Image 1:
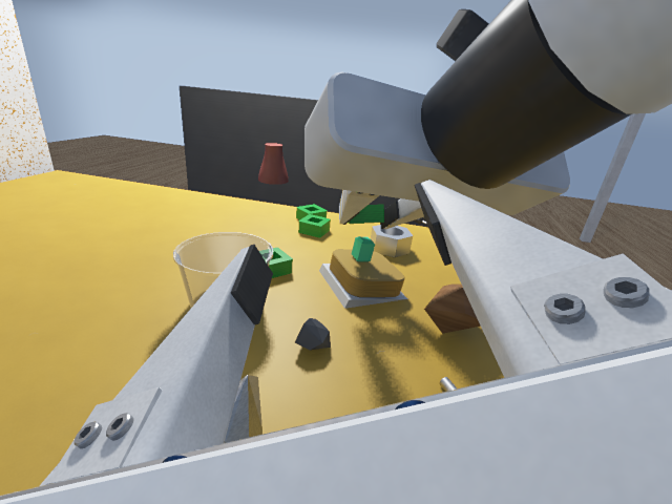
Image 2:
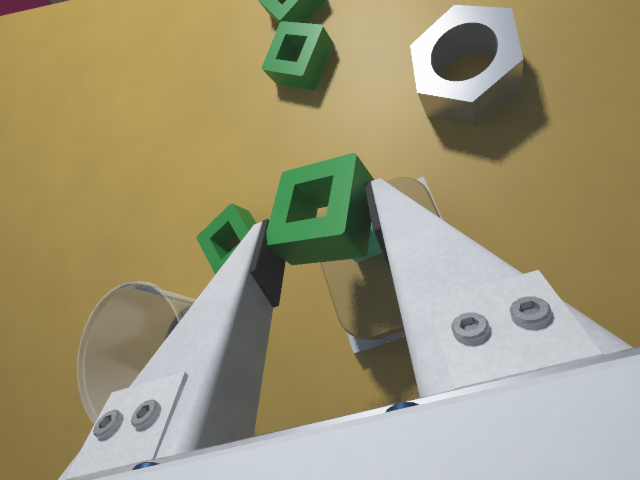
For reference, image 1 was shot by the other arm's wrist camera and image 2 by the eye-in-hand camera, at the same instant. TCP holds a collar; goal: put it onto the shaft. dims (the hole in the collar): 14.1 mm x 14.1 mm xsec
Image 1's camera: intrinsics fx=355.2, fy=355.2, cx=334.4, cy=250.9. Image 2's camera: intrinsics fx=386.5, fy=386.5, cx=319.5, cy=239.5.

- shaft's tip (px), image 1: (365, 238)
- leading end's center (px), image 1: (365, 222)
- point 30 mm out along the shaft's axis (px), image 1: (374, 204)
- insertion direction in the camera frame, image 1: [-0.21, 0.90, 0.37]
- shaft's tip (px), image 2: (356, 230)
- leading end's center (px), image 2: (332, 223)
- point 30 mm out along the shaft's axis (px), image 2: (331, 202)
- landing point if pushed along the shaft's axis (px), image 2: (344, 234)
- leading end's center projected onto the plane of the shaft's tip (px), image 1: (360, 238)
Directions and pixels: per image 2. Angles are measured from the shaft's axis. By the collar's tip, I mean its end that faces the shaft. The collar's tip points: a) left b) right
b
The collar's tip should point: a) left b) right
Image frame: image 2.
a
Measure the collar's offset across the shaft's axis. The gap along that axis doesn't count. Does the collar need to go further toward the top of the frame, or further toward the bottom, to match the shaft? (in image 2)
Further toward the top
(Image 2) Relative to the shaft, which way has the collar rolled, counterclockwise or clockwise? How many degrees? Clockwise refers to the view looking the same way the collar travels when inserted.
clockwise, 20.8°
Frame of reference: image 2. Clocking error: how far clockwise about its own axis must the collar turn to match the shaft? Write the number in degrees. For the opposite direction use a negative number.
-20.8
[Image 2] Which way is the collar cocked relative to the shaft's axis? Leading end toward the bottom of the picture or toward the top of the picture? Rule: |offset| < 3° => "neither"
down
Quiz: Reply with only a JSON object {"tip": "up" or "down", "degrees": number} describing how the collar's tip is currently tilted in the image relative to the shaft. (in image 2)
{"tip": "down", "degrees": 16.3}
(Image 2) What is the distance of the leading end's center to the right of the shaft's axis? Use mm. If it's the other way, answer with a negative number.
-4
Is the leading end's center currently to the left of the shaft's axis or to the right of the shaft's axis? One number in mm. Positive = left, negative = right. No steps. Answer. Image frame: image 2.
4
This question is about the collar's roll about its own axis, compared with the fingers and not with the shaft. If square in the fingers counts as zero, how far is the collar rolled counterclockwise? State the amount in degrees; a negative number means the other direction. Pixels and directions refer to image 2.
-19.3
